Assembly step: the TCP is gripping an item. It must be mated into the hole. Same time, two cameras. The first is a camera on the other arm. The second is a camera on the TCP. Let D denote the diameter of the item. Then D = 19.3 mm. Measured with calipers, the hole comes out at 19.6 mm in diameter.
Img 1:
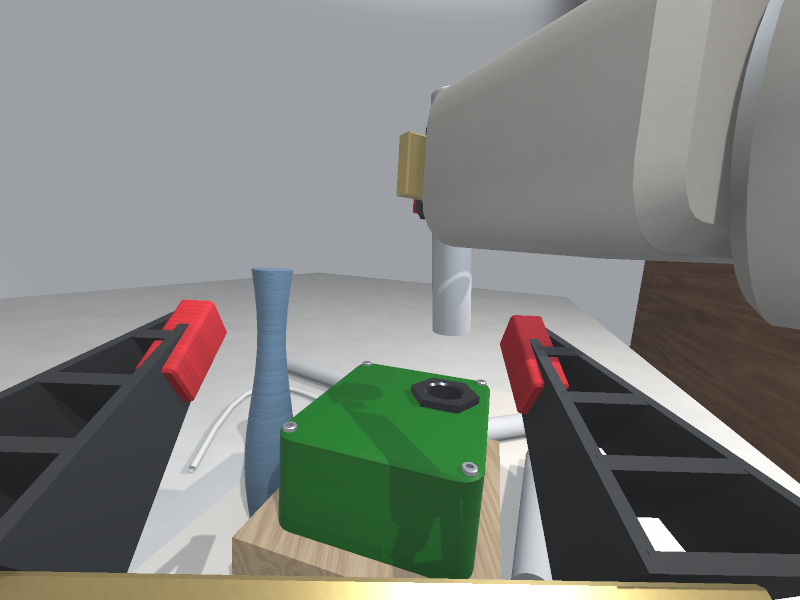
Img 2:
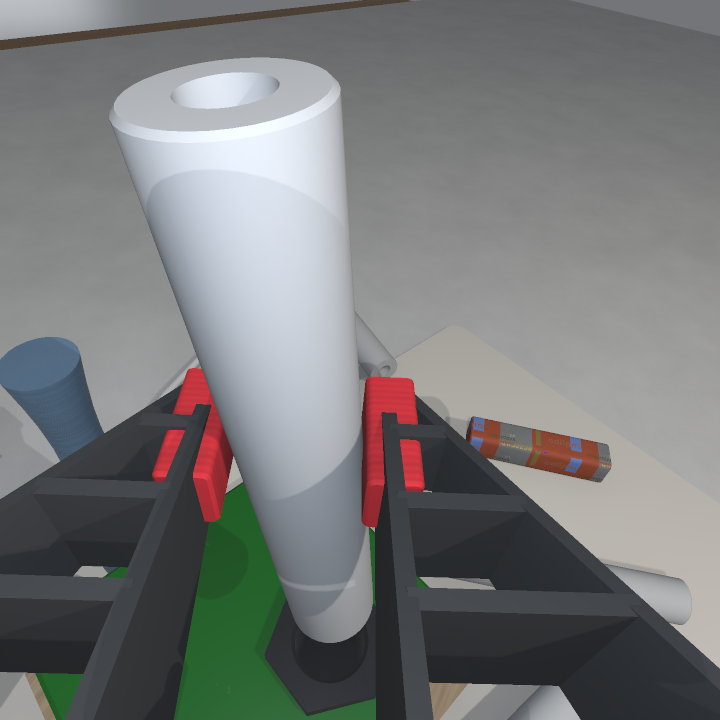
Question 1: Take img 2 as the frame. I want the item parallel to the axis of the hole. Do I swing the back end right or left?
right
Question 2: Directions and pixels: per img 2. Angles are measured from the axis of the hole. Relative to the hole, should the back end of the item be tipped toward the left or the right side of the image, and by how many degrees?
Toward the right side, 6 degrees
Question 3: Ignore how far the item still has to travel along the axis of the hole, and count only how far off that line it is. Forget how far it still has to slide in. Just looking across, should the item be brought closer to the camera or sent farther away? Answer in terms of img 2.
farther away
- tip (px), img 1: (451, 330)
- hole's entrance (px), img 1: (444, 390)
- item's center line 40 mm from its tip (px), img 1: (451, 251)
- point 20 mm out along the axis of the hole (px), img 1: (448, 354)
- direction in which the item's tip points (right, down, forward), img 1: [0.03, 0.98, 0.20]
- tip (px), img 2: (331, 598)
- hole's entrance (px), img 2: (329, 639)
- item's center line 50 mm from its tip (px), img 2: (307, 481)
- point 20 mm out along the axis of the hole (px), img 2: (332, 613)
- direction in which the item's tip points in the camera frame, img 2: [0.05, 0.71, 0.70]
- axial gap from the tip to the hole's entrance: 33.3 mm
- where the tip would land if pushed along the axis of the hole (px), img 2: (328, 644)
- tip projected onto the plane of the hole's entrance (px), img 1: (445, 391)
